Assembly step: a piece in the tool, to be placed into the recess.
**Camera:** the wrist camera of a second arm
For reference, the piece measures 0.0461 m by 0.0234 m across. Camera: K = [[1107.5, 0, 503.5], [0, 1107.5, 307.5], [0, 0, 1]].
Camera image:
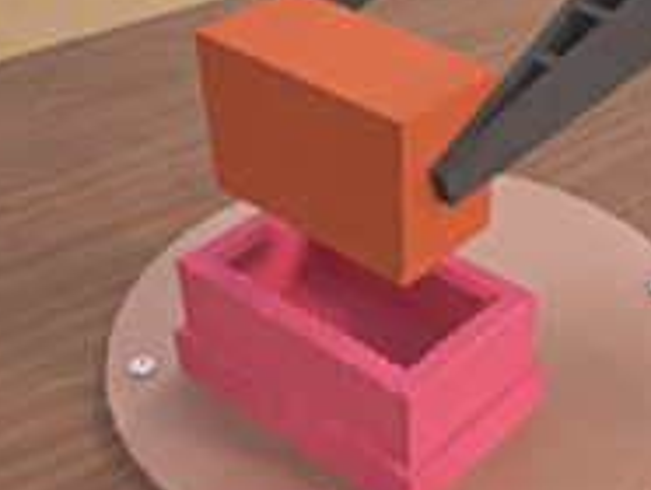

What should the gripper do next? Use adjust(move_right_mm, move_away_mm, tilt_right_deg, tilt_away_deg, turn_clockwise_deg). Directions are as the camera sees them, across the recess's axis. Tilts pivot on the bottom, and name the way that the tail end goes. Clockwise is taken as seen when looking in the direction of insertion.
adjust(0.0, -0.1, 0, 0, 0)
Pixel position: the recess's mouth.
(354, 276)
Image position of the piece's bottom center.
(351, 206)
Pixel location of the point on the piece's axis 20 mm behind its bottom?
(346, 110)
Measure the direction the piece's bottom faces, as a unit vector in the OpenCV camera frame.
[-0.04, 0.77, 0.64]
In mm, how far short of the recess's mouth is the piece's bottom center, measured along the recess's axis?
16.2 mm
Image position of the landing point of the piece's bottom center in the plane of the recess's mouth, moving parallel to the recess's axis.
(354, 276)
